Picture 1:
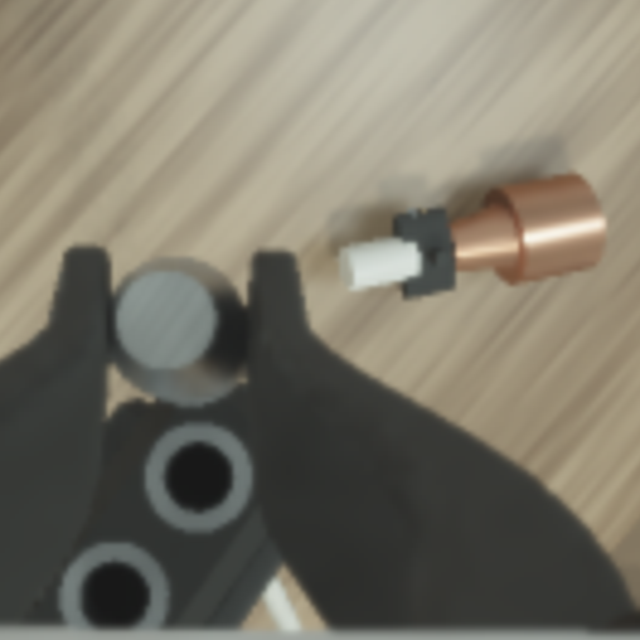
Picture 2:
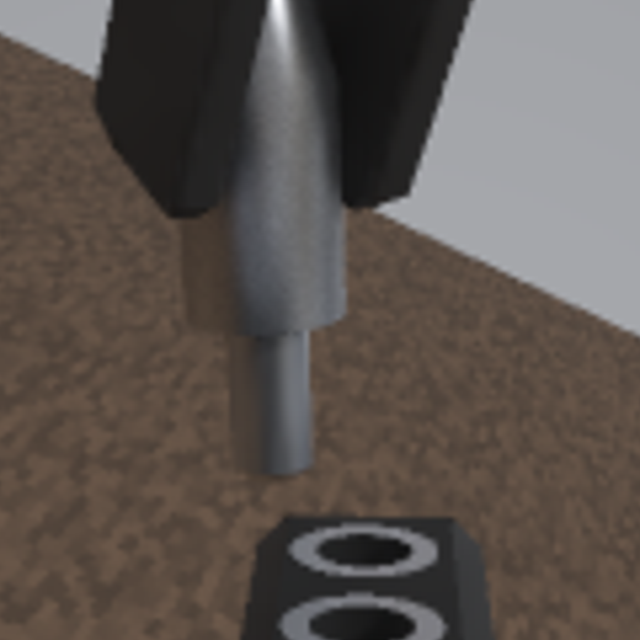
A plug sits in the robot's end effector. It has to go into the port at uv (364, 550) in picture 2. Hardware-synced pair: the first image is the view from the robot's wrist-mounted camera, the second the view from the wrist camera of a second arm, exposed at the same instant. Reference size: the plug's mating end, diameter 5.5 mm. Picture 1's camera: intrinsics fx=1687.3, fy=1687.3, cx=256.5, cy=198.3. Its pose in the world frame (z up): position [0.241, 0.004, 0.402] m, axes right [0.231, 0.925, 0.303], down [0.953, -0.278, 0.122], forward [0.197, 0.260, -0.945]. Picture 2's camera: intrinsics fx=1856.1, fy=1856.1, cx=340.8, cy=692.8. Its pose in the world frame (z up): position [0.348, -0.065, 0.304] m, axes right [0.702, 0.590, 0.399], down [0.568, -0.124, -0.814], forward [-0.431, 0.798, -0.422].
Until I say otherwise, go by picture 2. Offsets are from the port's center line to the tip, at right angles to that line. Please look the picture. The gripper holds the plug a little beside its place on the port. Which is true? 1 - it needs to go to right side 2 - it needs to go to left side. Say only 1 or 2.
1

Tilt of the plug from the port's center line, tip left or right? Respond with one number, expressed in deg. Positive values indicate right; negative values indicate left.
3

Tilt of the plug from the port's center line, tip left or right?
Right

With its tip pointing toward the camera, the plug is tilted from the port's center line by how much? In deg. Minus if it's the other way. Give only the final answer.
-1

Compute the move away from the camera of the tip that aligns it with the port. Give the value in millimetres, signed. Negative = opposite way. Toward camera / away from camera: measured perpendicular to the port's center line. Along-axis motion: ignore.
-9

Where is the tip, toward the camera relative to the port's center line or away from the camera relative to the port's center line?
Away
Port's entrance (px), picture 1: [198, 477]
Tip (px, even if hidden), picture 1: [201, 348]
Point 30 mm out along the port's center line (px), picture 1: [188, 484]
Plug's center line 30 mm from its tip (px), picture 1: [169, 322]
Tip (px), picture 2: [273, 473]
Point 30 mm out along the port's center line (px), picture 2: [373, 57]
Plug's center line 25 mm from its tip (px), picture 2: [254, 91]
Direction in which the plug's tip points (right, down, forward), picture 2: [0.03, 0.90, 0.44]
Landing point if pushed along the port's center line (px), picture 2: [273, 502]
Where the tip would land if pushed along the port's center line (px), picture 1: [201, 349]
